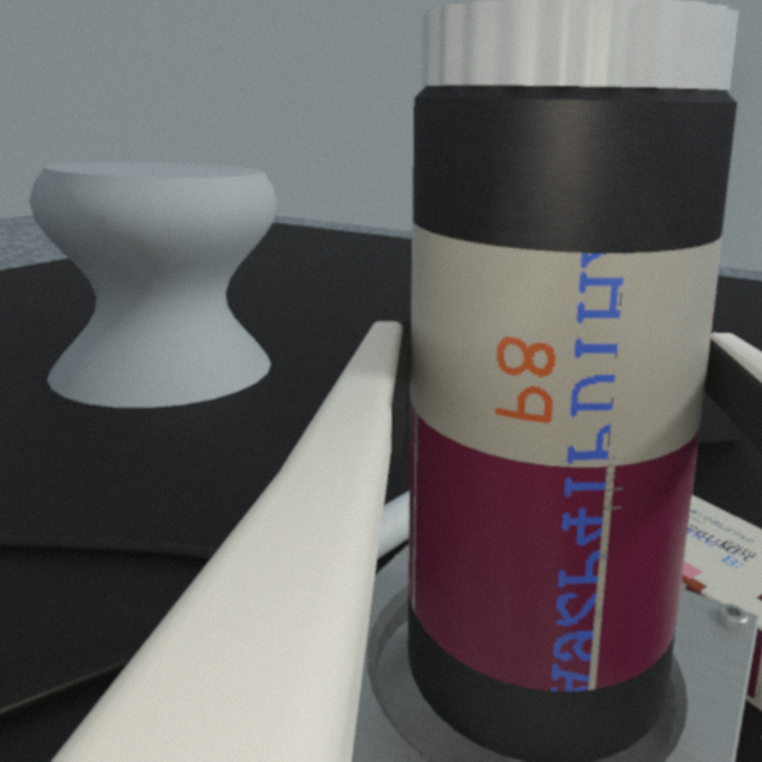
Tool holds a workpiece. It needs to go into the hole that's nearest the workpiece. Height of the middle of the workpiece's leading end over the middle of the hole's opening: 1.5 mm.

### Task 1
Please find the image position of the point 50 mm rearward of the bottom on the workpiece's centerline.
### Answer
[547, 446]

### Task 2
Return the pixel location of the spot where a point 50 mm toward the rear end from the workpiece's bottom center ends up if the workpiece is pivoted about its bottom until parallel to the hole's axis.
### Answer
[554, 442]

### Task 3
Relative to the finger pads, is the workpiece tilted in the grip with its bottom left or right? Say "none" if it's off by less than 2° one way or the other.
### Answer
none

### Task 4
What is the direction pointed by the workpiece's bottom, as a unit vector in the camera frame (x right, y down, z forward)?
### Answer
[-0.02, 0.97, 0.23]

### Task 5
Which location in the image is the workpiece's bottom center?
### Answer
[534, 655]

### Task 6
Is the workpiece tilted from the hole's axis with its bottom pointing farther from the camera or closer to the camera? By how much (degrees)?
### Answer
Farther, 2.5°

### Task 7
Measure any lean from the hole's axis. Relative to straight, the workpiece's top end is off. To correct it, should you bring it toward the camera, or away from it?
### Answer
away

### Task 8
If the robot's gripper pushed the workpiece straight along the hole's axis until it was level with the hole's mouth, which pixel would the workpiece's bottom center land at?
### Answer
[534, 660]

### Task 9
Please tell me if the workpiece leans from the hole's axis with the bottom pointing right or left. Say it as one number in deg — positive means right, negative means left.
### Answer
1.4

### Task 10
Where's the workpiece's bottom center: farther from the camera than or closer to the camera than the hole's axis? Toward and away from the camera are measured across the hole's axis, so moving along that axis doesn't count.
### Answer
Closer

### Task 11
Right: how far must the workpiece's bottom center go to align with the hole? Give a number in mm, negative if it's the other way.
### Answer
-2.5

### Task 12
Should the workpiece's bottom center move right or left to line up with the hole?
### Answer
Left

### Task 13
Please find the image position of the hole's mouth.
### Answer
[522, 655]

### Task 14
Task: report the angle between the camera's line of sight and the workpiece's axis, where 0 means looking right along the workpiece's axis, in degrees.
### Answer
48.1°
